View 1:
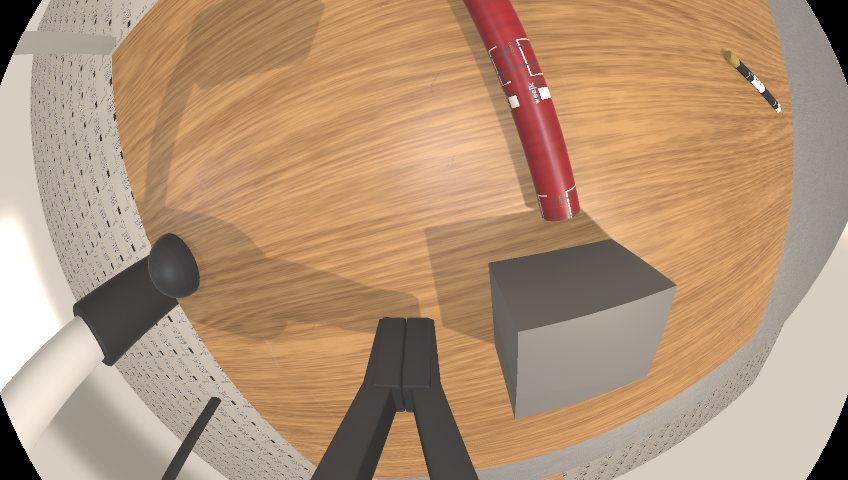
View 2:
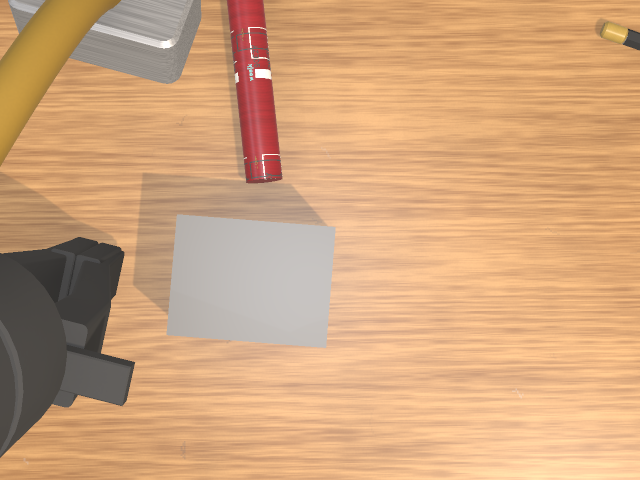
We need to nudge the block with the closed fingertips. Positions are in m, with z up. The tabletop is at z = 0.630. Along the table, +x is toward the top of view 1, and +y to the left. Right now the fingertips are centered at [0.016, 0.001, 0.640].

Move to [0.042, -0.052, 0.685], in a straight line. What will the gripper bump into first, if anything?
The block

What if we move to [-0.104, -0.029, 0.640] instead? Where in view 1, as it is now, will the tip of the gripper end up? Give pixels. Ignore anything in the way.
[455, 454]

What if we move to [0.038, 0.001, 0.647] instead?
[404, 302]
